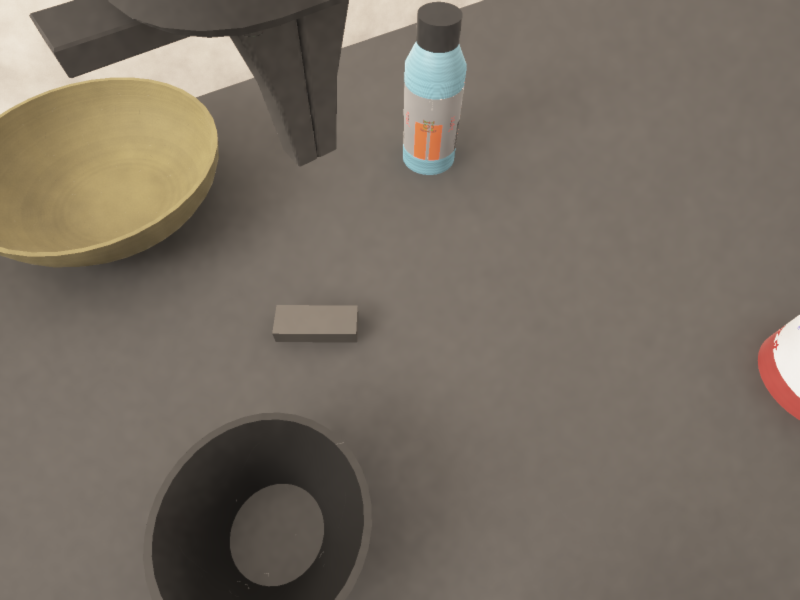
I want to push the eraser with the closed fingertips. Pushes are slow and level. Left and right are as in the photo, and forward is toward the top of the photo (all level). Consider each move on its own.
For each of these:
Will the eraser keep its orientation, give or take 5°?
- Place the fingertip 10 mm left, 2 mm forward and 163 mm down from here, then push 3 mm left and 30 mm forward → No.
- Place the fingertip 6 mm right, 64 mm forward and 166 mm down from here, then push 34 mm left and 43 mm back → No.
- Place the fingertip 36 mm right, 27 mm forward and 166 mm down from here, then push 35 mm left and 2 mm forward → Yes.
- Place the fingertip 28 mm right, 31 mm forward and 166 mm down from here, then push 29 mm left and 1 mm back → Yes.
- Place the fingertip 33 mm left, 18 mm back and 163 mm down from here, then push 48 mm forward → No.
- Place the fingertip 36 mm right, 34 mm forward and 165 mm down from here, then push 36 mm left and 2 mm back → Yes.
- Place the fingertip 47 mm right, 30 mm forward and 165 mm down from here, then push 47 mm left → Yes.
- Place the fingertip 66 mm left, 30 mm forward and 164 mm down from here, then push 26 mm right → Yes.
